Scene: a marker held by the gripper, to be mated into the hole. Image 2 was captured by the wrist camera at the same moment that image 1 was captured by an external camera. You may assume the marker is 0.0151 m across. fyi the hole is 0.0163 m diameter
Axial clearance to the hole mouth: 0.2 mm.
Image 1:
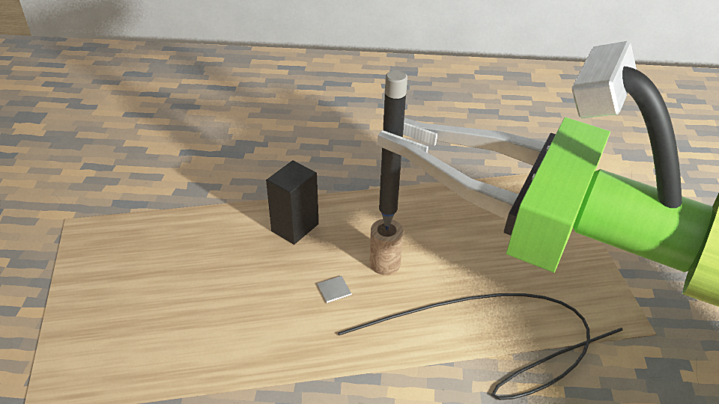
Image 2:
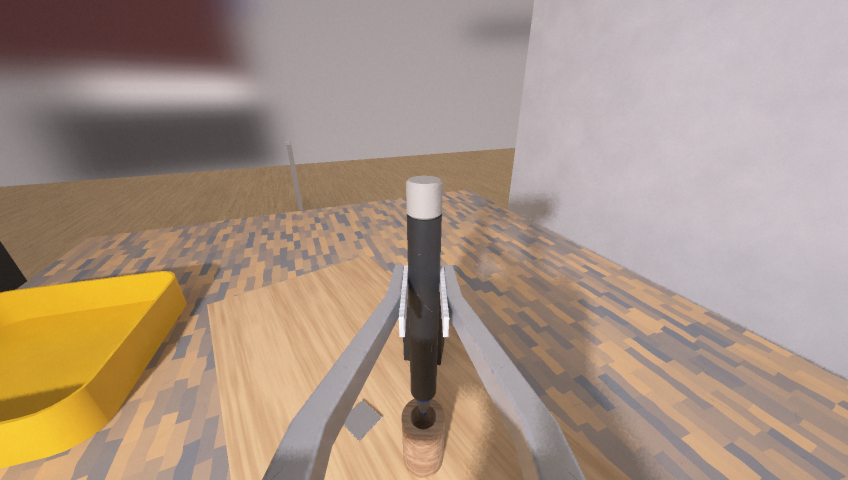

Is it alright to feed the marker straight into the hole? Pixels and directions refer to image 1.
Yes. It's lined up and straight, so slide it straight in.
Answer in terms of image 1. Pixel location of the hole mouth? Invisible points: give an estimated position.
(386, 229)
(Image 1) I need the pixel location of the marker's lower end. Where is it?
(386, 229)
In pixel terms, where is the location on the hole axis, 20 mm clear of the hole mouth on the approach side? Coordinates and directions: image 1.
(387, 212)
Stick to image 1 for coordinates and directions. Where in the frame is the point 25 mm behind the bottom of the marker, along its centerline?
(388, 207)
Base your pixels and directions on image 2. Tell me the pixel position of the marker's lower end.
(423, 416)
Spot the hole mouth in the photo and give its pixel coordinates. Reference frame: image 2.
(423, 416)
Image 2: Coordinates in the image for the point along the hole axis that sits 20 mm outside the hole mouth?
(423, 394)
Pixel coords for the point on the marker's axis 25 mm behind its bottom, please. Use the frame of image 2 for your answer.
(423, 388)
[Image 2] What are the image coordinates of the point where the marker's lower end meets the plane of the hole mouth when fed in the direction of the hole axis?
(423, 416)
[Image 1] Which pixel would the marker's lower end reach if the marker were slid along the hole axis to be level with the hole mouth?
(386, 229)
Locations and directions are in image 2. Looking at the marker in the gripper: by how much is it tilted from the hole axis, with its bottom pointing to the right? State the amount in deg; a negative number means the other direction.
0
